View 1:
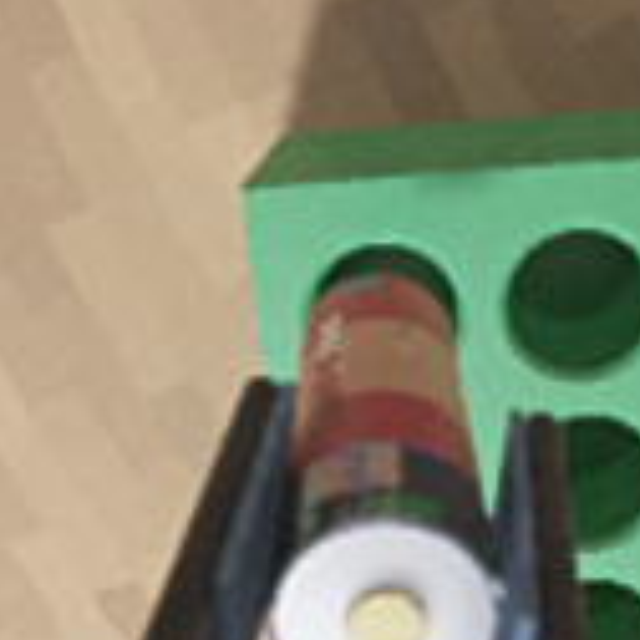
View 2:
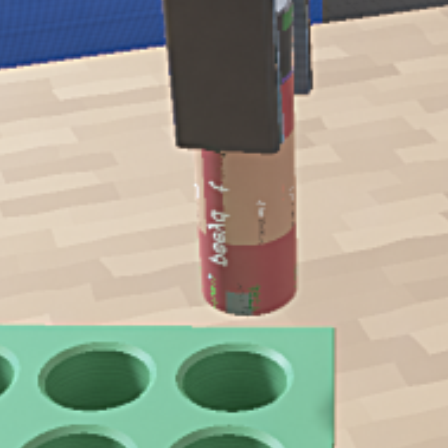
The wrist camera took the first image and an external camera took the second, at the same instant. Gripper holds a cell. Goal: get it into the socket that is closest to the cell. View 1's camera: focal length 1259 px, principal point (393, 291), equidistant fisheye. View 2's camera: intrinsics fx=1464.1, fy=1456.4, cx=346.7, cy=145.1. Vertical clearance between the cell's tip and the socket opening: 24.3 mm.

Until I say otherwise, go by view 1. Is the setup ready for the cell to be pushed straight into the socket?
No. Swing the cell's tail end 4.4 degrees left, pivoting on its tip. Shift the cell 3.9 mm away from the camera. Then push it straight in.
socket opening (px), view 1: (384, 318)
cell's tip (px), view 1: (377, 346)
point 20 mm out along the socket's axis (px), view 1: (376, 362)
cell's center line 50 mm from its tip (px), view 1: (382, 515)
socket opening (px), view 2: (234, 376)
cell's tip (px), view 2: (249, 288)
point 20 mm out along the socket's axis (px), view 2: (232, 302)
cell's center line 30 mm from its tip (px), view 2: (245, 173)
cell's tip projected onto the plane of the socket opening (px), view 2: (251, 378)
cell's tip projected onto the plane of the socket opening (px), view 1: (387, 294)
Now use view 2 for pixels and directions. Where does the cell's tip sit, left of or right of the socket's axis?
right
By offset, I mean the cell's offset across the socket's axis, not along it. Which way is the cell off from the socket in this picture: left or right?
right
